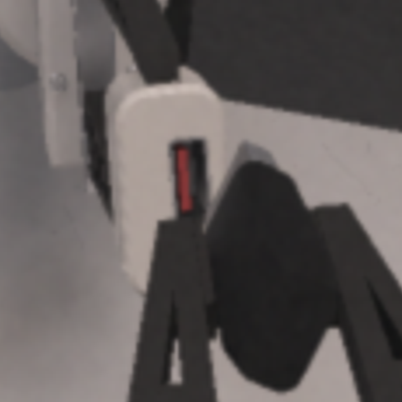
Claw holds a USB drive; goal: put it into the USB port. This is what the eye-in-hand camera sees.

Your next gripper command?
Tilt the USB drive's tail end 6° to the right and 2° toward the top of the picture, pivoting on its leading end. Roll it 30° anticlockwise, as seen from its tail end. Move the USB drive 0.2 cm to the left and 0.6 cm toward the bottom of the picture. Then guide it straight in.
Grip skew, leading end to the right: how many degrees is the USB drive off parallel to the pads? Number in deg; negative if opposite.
0
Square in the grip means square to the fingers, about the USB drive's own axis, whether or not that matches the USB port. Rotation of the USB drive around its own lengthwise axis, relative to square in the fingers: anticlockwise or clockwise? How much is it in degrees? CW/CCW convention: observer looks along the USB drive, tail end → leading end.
clockwise, 30°
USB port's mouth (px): [190, 181]
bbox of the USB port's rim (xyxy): [171, 139, 209, 222]
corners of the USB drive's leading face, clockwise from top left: [242, 138], [272, 152], [233, 230], [203, 217]
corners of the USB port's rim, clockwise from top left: [171, 142], [204, 139], [209, 218], [177, 222]
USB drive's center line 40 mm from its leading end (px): [280, 313]
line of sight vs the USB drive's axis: 20°
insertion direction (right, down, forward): [-0.19, -0.05, 0.98]
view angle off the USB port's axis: 19°
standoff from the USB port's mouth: 2.4 cm
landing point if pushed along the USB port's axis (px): [204, 140]
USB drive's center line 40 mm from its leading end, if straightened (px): [324, 297]
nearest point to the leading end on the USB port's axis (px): [222, 230]
